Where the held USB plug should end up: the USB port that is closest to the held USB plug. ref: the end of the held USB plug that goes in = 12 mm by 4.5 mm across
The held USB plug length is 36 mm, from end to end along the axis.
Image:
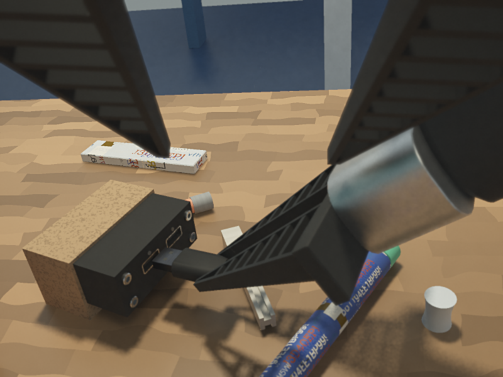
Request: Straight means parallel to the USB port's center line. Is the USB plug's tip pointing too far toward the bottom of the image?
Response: Yes
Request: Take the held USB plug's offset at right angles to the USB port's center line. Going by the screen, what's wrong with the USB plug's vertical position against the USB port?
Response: It's high
